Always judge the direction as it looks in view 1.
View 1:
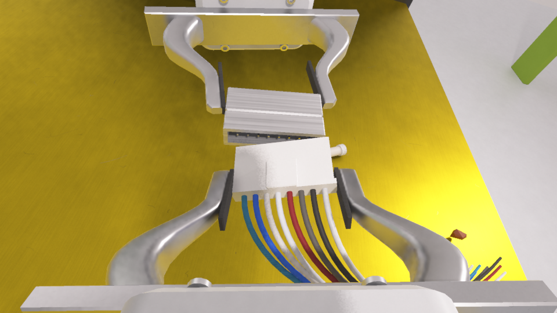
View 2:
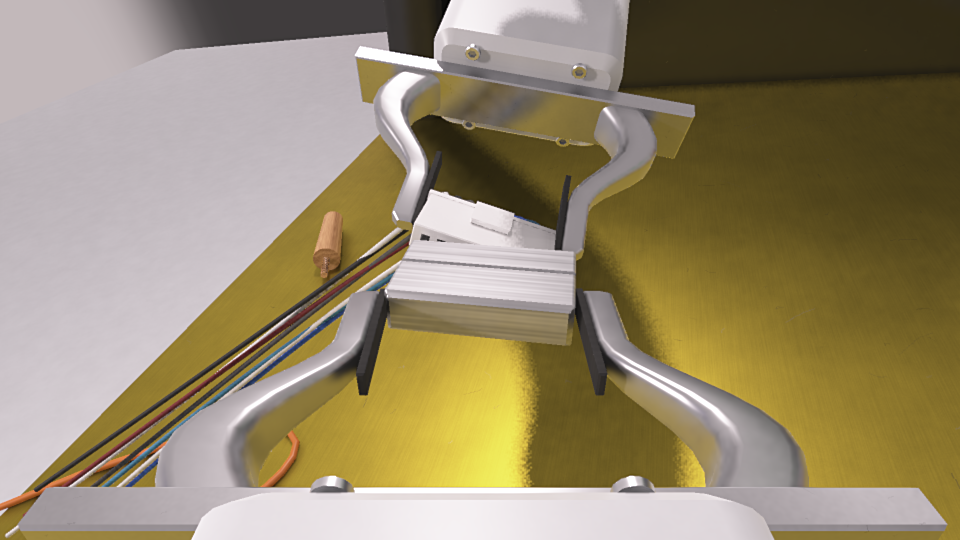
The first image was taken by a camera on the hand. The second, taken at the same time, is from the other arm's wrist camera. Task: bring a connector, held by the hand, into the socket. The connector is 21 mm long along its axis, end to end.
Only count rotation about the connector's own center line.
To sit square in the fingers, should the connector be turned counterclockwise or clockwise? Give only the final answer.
clockwise

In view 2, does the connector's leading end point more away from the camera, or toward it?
toward
